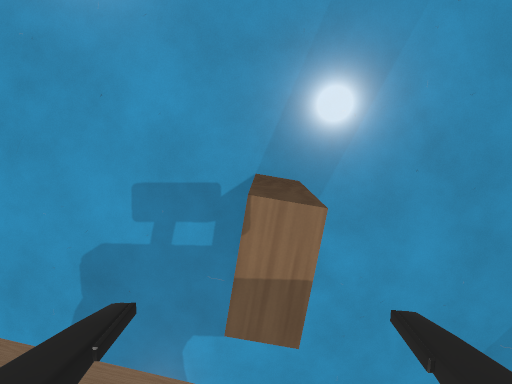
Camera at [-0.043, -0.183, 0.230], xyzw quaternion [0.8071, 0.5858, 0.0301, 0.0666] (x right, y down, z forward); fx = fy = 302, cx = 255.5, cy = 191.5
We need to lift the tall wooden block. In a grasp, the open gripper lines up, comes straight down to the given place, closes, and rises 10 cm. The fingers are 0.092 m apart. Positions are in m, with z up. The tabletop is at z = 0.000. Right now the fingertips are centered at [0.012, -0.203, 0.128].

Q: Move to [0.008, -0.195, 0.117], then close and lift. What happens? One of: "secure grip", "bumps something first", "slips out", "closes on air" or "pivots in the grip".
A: closes on air

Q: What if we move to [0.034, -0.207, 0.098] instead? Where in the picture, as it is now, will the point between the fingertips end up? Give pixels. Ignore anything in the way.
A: [268, 320]

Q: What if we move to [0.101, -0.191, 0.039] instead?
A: [318, 352]
